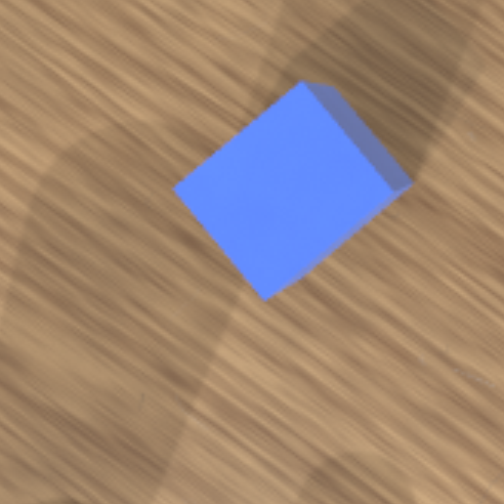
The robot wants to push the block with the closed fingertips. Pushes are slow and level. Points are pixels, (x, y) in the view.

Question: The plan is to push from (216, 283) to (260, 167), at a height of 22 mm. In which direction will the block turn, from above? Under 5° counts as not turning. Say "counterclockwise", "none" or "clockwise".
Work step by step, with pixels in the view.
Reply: In the view, it goes mostly up.
The center of mass is at (301, 185). Projected to the push's height, it's at (306, 184).
The push's line passes left of the center of mass.
Pushing up, left of the center of mass, turns it clockwise.
Answer: clockwise
